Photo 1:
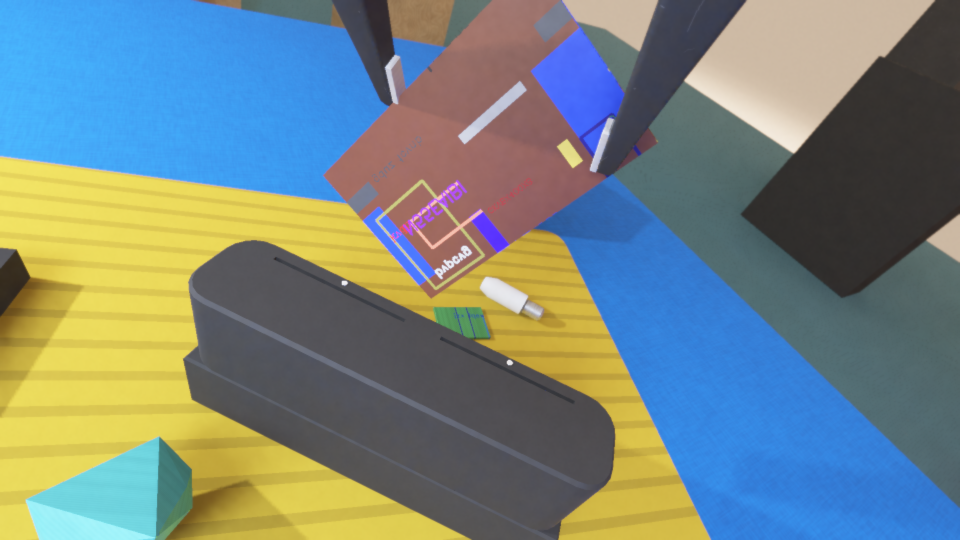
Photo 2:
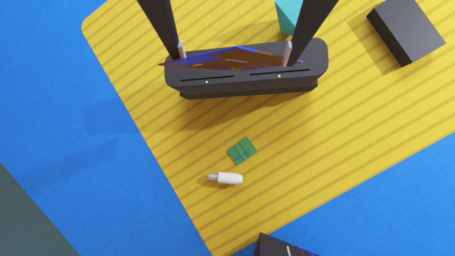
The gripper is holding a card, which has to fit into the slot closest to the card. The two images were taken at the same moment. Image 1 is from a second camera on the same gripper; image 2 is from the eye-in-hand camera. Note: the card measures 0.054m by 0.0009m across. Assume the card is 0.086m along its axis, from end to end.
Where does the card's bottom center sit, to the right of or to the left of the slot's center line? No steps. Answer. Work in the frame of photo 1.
Right
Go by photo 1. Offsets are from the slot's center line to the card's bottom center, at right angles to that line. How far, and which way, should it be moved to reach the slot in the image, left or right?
10 mm left
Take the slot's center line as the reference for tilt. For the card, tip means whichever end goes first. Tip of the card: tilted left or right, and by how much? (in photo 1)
Left by 29.8°
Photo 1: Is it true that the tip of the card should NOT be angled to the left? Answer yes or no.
yes
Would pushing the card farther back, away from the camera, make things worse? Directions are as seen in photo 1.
No
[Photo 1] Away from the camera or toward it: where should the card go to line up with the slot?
Away from it
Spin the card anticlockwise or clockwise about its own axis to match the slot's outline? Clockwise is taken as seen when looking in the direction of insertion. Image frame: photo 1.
Anticlockwise
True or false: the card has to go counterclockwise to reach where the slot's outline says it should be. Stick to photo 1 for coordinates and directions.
True.
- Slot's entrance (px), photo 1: (339, 289)
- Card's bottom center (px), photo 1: (379, 239)
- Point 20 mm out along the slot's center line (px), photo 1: (345, 249)
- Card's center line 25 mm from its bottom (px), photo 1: (430, 196)
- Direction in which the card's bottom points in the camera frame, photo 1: [-0.74, 0.50, 0.44]
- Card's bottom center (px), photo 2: (269, 66)
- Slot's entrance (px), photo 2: (279, 72)
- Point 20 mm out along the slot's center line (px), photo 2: (281, 65)
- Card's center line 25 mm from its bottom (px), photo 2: (254, 64)
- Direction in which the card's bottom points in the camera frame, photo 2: [0.59, -0.18, 0.78]
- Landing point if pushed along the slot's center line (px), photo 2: (268, 76)
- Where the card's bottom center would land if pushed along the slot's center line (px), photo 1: (366, 296)
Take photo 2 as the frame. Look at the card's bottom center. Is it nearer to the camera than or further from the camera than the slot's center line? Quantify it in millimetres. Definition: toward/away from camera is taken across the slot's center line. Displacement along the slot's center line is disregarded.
Nearer, 5 mm
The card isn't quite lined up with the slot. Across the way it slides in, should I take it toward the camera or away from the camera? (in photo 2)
away
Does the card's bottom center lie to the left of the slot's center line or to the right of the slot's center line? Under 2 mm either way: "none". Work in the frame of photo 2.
Left
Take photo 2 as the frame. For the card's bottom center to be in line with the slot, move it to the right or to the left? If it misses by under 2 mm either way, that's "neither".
Right
